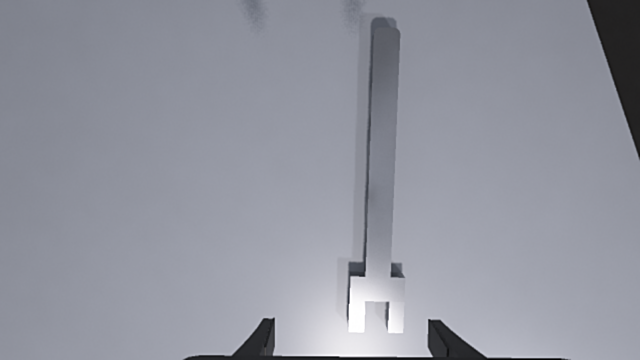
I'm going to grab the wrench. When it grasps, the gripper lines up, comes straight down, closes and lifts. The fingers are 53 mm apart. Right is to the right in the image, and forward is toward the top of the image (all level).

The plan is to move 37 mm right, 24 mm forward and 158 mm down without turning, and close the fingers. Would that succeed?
Yes.
